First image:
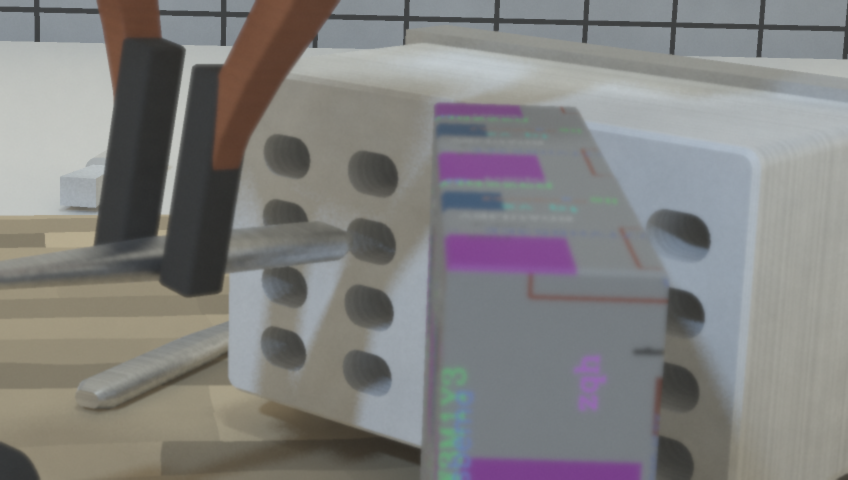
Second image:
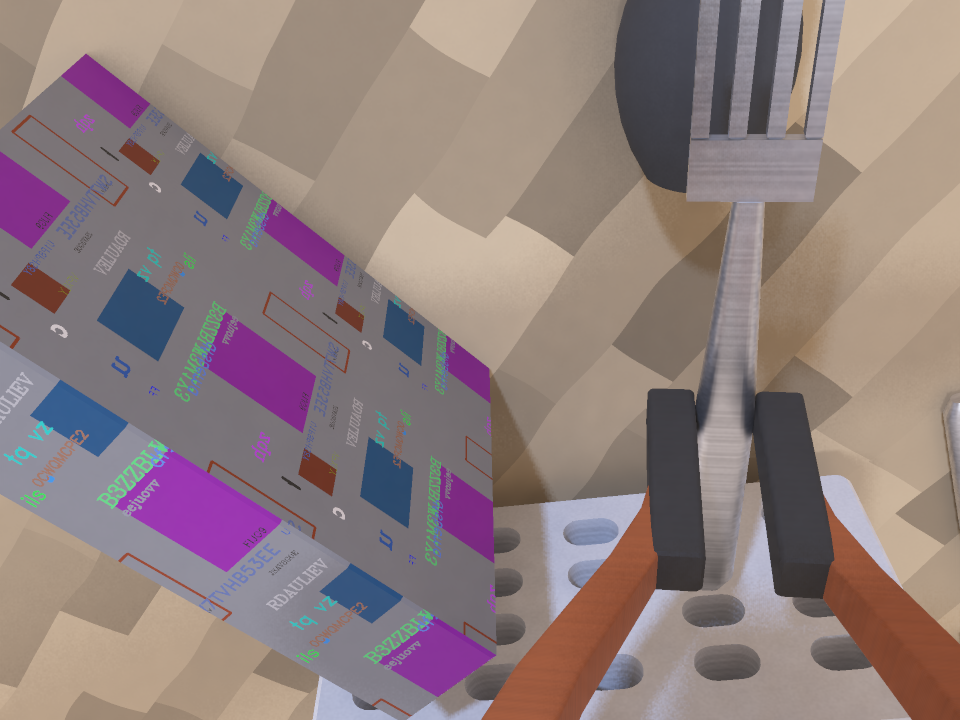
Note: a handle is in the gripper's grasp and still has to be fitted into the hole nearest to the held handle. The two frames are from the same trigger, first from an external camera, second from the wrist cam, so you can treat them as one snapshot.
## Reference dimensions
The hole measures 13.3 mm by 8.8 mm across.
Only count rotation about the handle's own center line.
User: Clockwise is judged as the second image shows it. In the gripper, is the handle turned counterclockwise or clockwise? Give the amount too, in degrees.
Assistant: 0°

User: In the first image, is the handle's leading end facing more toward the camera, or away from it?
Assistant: Away
